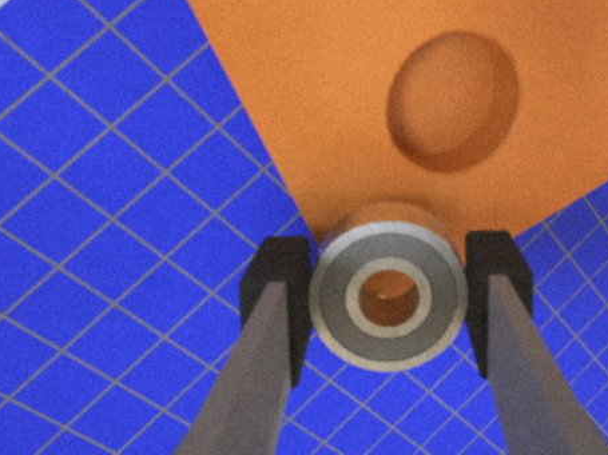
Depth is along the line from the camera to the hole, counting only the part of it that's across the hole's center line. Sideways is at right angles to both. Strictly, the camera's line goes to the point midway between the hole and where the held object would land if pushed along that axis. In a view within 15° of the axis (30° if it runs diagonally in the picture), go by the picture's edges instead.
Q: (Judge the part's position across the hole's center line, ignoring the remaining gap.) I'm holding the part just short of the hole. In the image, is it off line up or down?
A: down
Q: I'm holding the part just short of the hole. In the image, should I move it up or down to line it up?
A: up
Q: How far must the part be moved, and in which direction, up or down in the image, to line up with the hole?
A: 38.5 mm up
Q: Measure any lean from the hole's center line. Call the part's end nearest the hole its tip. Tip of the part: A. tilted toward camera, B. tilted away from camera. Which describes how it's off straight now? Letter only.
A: B
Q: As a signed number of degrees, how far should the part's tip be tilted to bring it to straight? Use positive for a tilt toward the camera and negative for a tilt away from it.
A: +20°
